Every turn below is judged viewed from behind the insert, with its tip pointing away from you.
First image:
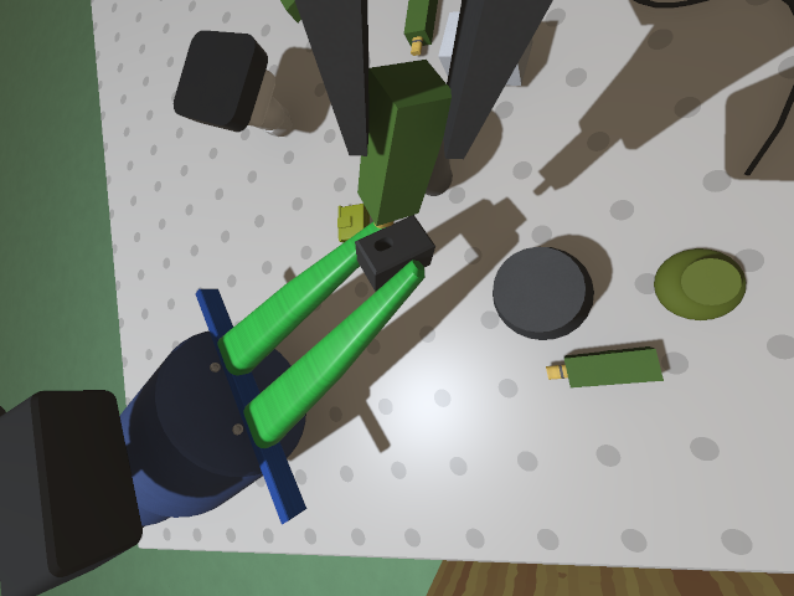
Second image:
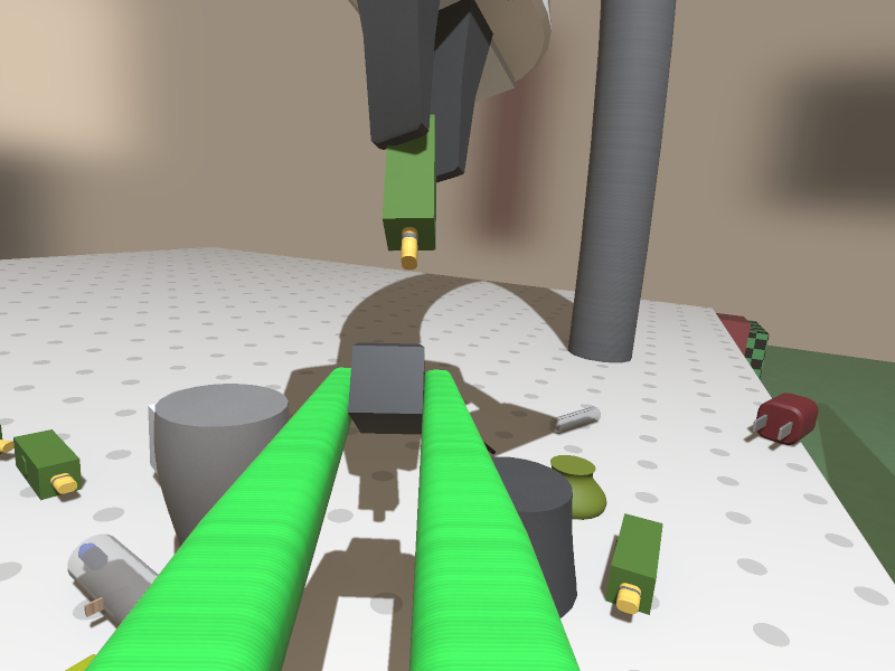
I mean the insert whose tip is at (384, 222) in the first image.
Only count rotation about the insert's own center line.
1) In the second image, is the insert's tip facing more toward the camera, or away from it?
toward

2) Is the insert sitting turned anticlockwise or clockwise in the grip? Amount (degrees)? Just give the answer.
anticlockwise, 27.3°

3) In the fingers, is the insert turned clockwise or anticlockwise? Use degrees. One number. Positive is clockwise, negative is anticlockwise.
-27.3
